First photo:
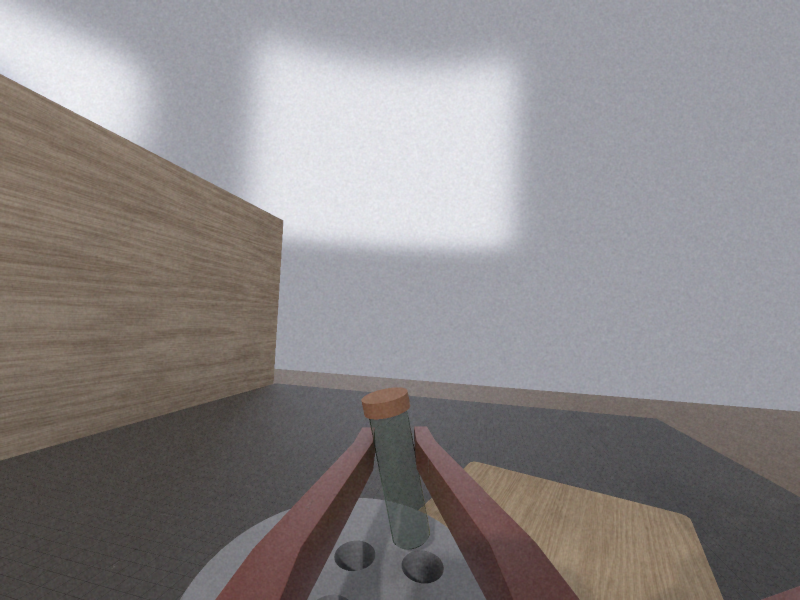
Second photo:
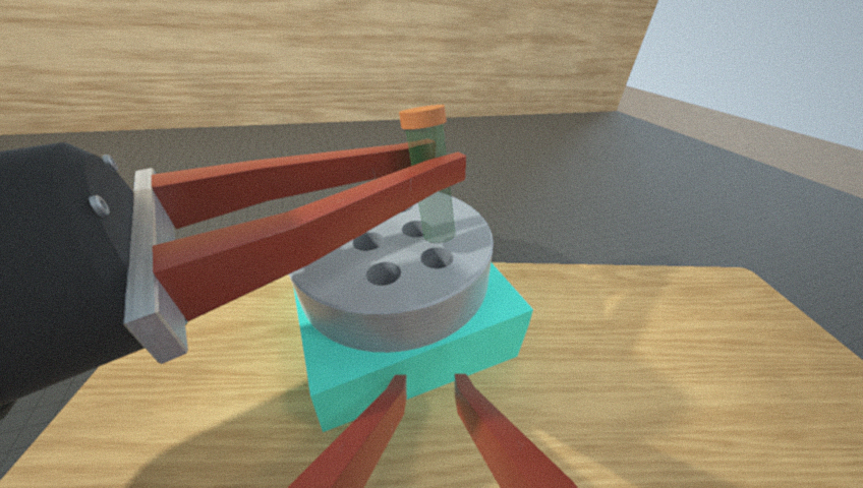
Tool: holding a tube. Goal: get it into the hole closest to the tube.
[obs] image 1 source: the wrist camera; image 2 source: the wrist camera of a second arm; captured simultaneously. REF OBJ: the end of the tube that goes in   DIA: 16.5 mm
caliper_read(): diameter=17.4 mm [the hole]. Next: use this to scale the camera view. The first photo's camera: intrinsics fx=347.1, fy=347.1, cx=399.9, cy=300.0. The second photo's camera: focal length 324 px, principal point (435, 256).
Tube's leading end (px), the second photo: (440, 236)

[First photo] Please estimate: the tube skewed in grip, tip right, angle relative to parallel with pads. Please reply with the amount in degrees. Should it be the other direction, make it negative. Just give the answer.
+10
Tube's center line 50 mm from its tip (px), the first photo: (389, 422)
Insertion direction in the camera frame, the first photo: [-0.03, 1.00, 0.01]
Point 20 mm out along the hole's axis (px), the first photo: (423, 517)
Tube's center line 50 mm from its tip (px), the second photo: (425, 137)
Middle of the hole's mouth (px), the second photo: (436, 257)

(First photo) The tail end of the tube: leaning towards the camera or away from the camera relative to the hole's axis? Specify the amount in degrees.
Towards, 1°

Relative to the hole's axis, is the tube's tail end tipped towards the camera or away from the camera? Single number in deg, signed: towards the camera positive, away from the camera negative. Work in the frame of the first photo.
+1
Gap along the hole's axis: 8.6 mm
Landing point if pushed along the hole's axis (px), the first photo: (411, 556)

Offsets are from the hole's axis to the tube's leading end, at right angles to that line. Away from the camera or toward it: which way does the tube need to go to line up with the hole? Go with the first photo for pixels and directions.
toward

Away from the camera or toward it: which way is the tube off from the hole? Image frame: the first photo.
away
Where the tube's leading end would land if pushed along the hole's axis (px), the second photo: (440, 249)
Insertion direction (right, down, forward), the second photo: [0.01, 0.77, 0.64]
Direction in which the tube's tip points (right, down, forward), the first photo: [0.19, 0.98, 0.02]
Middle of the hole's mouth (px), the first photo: (422, 565)

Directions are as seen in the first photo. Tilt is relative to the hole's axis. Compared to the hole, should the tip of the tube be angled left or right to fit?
Left.

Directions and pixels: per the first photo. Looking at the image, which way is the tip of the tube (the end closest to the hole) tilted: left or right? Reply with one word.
right
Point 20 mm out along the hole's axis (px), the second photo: (436, 225)
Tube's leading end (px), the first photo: (411, 536)
